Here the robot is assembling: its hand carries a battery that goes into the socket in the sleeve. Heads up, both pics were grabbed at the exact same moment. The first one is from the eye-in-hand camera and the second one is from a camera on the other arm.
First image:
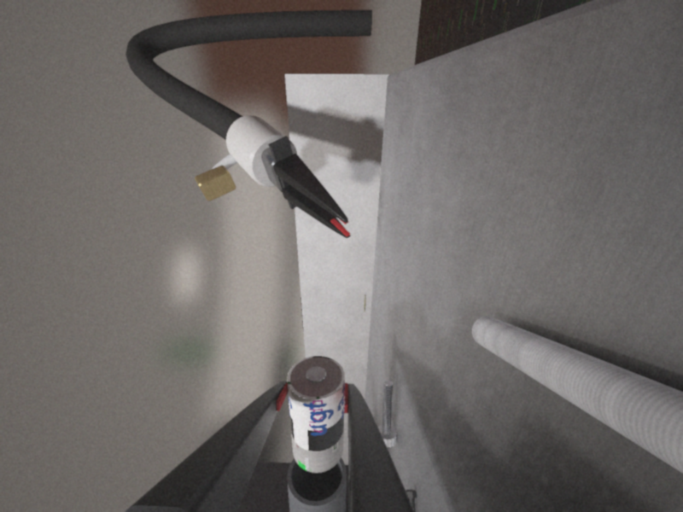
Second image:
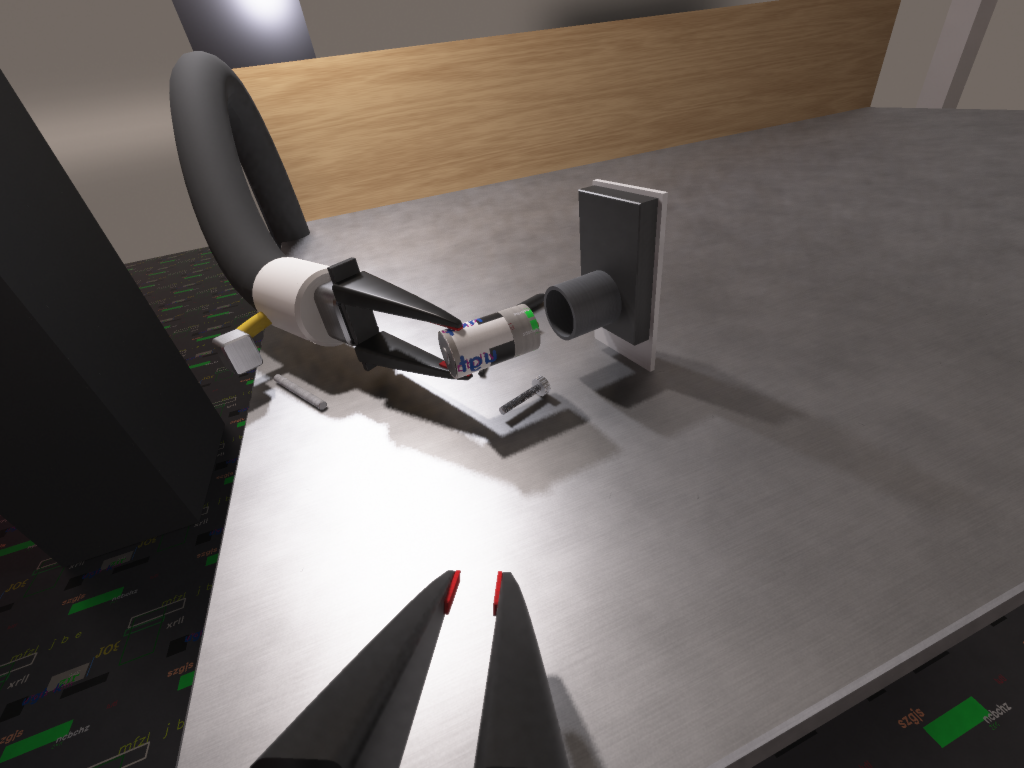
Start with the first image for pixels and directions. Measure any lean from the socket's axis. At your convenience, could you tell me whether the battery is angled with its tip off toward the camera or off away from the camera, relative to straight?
Away
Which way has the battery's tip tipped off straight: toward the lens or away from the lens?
Away from the lens, by 3°.
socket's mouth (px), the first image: (317, 472)
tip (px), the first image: (318, 446)
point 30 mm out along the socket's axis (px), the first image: (316, 441)
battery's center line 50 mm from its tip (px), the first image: (316, 389)
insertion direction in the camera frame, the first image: [-0.01, 0.93, 0.35]
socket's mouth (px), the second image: (559, 313)
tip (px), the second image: (529, 326)
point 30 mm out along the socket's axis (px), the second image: (523, 327)
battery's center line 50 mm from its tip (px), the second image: (462, 350)
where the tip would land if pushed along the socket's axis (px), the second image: (559, 315)
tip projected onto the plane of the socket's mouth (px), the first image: (318, 472)
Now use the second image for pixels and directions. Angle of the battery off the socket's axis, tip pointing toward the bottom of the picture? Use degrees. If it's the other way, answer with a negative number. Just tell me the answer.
1
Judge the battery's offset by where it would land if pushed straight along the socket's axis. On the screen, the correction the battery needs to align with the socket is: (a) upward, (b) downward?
(a) upward
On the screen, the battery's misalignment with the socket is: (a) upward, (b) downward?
(b) downward
